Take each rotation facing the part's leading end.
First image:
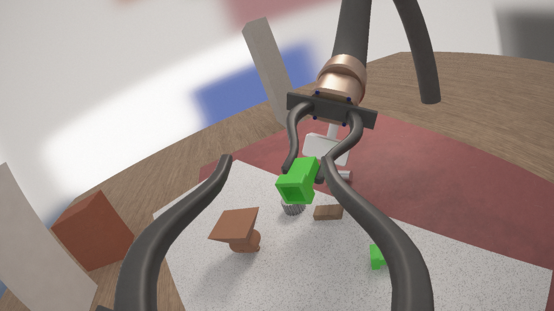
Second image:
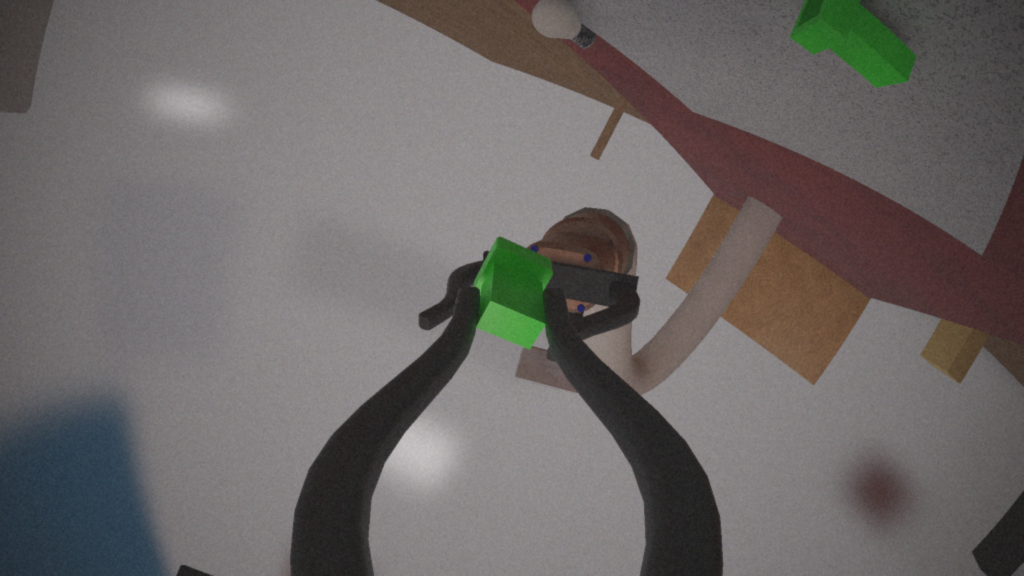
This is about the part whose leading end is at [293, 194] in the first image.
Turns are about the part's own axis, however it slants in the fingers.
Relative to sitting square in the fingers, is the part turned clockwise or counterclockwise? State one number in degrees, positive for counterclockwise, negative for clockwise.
25
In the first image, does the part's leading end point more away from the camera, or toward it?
Toward
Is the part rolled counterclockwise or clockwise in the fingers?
Counterclockwise
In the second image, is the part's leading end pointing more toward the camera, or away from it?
Away
